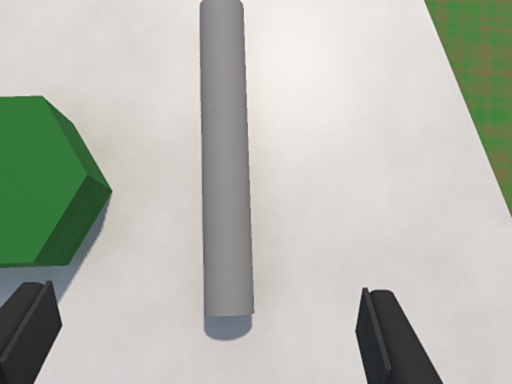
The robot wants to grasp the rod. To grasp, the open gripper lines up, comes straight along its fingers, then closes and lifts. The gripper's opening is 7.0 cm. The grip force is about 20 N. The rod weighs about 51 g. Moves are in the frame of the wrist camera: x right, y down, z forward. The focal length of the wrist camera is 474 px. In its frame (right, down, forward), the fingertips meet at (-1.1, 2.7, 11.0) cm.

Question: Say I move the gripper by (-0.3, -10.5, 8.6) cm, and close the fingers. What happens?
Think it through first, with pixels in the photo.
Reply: Open fingertips: (137, 1) and (306, 5)
Their height above the table: 4.8 cm
Way in: clear.
Between the pads: nothing. They close 2.8 cm short of it.
Answer: The fingers miss it, and close on air.

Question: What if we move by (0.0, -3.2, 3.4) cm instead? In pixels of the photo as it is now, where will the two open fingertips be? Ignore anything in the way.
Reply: (104, 171) and (334, 177)

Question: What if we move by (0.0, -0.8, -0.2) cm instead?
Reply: (54, 270) and (360, 276)
